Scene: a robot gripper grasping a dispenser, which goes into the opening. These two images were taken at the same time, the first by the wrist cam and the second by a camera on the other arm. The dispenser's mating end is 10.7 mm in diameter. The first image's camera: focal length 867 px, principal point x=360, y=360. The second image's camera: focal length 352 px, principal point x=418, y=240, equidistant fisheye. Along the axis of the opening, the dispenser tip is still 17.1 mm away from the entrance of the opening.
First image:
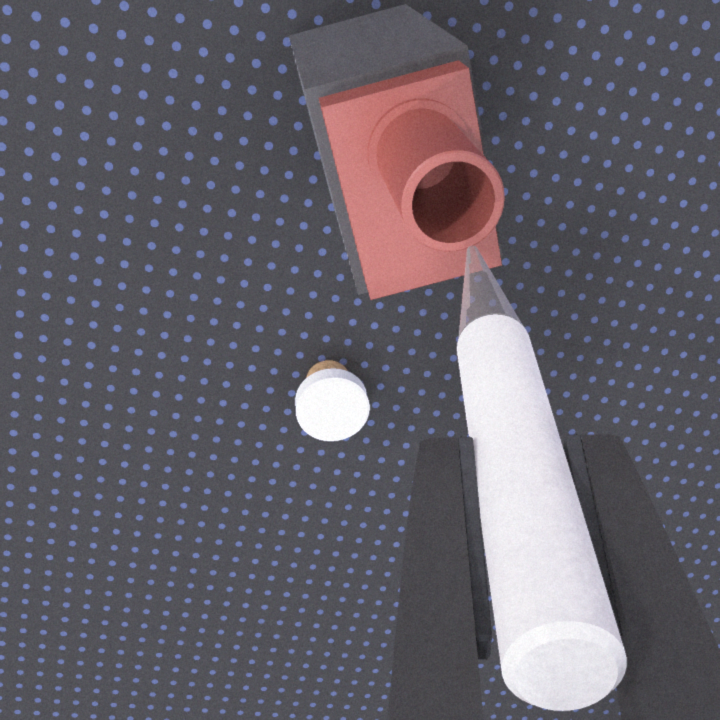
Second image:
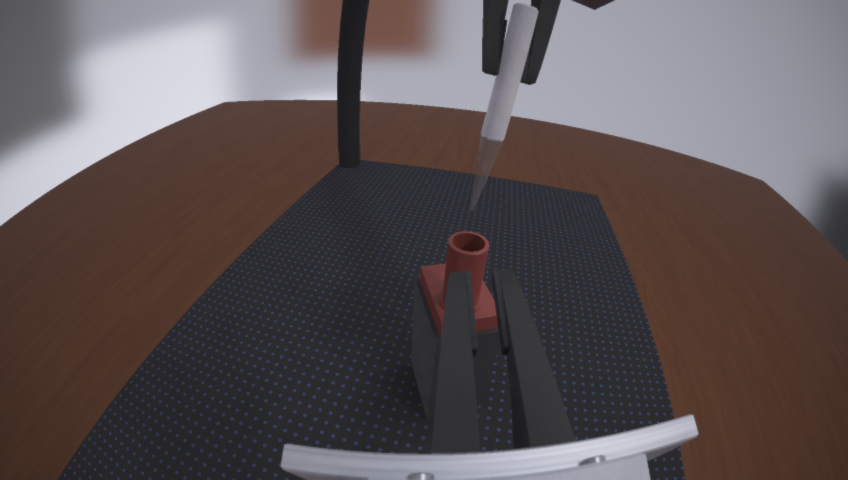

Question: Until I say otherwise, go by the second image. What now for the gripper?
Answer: Tilt the dispenser's tail end 8 degrees to the left and 2 degrees toward the viewer, pivoting on its tip. Move the dispenser 4.0 mm toward the viewer. Then guide it straight in.

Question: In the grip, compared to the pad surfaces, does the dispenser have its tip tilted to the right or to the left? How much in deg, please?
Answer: 0 degrees

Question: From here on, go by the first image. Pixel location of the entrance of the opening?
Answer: x=453, y=203

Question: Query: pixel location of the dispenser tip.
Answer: x=472, y=250

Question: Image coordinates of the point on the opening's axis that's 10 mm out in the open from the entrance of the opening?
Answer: x=464, y=218

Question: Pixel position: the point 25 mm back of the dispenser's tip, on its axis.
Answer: x=484, y=305

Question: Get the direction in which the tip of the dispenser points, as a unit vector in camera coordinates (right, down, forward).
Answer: [0.03, -0.48, 0.88]

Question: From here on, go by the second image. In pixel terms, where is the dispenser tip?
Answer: x=471, y=209

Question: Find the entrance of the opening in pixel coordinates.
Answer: x=468, y=242

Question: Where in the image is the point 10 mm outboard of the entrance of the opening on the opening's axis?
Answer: x=471, y=225

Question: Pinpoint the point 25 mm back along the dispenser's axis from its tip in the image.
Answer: x=484, y=165

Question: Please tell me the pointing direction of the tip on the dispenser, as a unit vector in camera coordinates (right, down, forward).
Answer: [-0.18, 0.82, 0.54]

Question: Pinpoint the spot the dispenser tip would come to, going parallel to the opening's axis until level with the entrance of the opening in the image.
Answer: x=467, y=237

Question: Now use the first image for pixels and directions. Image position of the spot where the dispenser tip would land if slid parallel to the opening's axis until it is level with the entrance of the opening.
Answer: x=453, y=221

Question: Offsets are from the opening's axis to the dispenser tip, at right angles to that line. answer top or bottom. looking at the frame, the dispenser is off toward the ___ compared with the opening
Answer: bottom

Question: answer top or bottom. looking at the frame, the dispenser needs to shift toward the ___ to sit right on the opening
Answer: top

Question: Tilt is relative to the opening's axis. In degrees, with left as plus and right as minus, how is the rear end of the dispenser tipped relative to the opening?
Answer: +8°

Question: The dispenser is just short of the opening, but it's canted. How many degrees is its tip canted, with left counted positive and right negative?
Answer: -8°
